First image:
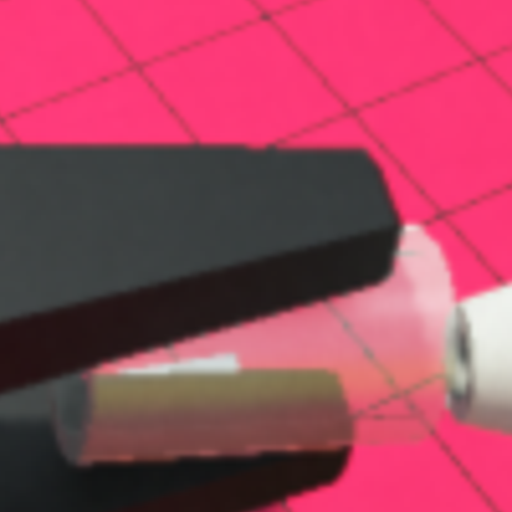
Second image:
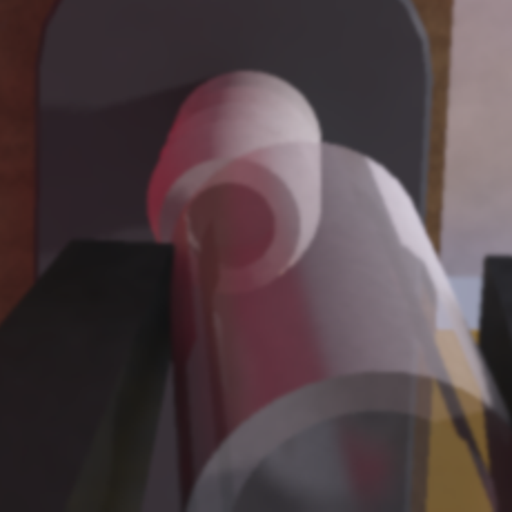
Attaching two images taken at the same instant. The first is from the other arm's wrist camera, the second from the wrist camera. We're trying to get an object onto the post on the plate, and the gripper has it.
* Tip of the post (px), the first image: (457, 363)
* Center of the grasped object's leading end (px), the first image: (412, 334)
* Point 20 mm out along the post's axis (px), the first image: (241, 373)
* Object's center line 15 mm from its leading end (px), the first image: (252, 342)
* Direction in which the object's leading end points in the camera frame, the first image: [0.98, -0.07, 0.21]
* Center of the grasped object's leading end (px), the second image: (296, 259)
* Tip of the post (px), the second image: (229, 226)
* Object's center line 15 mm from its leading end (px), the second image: (323, 365)
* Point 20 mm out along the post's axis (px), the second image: (209, 329)
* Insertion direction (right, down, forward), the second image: [-0.04, -0.16, 0.99]
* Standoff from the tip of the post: 5.3 mm
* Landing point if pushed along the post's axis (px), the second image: (297, 235)
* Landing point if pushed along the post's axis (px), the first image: (470, 332)

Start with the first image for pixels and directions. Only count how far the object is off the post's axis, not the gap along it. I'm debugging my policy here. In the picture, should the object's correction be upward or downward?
Downward

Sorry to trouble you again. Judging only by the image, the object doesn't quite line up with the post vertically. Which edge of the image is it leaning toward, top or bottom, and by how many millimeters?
Top, 2.8 mm

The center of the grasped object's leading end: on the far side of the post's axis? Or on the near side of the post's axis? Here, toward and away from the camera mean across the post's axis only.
Near side

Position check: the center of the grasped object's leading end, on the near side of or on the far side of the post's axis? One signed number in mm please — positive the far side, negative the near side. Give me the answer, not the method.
-4.6

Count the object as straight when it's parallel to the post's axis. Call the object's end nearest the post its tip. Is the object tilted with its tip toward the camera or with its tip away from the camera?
It's tilted 10.0° with its tip away from the camera.

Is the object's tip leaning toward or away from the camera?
It's leaning away from the camera.

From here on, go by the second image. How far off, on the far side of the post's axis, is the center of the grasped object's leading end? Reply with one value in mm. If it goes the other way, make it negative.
0.2
